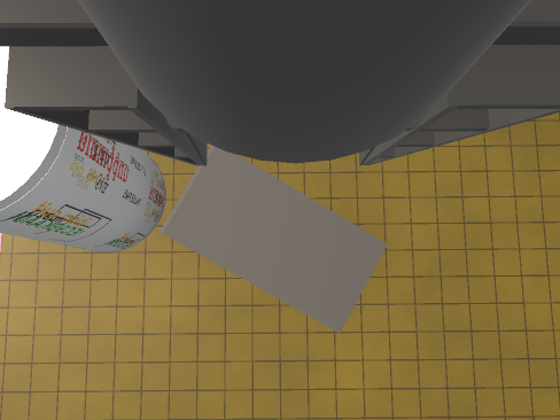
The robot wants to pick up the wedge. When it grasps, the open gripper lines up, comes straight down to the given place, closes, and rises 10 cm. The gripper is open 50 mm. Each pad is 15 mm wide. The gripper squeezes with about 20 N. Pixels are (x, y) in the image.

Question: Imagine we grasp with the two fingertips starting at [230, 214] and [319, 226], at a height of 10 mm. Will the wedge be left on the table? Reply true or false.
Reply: true
